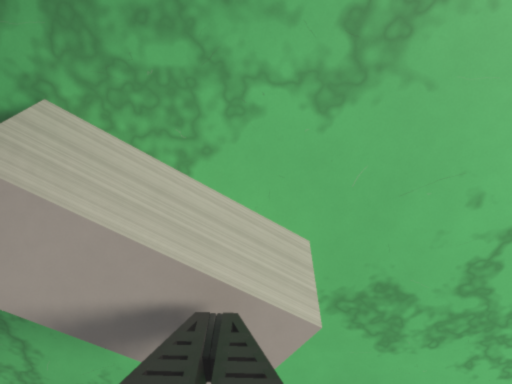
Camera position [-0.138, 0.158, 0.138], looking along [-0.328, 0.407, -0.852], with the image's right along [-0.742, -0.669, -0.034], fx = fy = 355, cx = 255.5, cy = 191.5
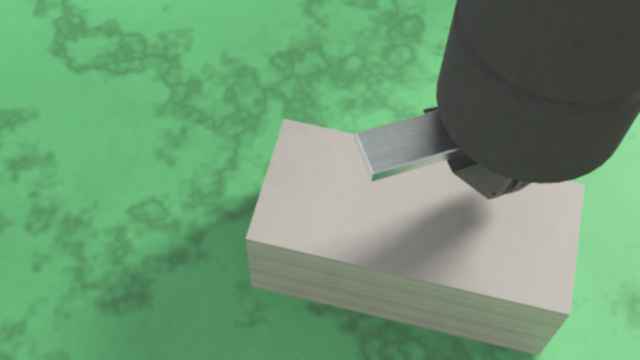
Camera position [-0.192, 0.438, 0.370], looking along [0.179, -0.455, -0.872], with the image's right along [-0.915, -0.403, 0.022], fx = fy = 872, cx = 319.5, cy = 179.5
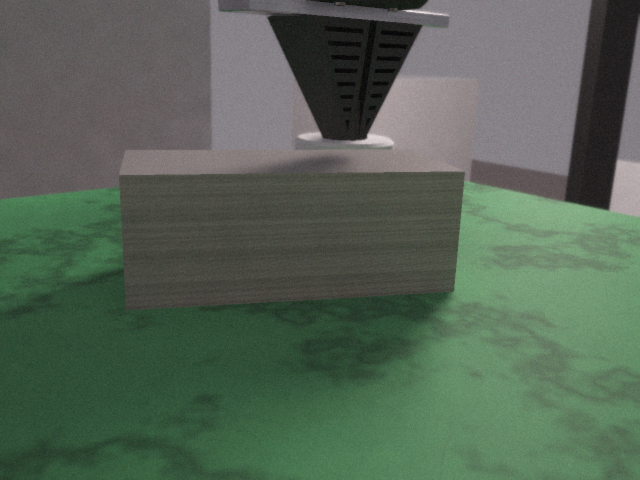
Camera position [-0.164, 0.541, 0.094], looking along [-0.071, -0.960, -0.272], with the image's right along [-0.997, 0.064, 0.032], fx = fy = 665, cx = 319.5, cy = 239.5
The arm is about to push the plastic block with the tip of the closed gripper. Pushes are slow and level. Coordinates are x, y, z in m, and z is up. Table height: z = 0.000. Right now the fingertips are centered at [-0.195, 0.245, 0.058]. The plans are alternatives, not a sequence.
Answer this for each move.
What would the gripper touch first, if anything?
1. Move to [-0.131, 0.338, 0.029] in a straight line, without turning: The plastic block
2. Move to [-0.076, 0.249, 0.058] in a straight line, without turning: Nothing
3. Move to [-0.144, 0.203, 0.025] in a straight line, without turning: The plastic block
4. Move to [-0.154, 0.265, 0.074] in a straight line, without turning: Nothing
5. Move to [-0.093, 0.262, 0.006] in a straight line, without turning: The plastic block
